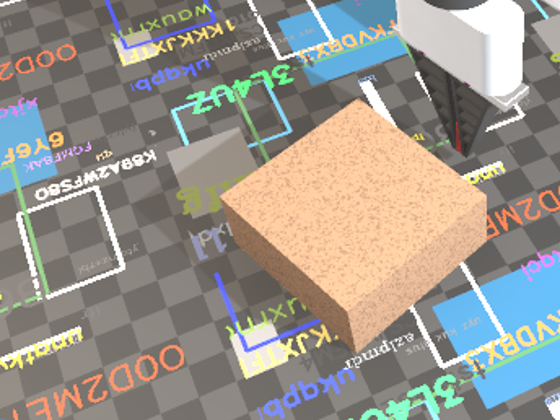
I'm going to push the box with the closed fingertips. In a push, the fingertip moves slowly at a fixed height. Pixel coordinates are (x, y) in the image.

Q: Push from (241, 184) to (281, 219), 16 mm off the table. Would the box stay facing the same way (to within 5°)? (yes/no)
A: no
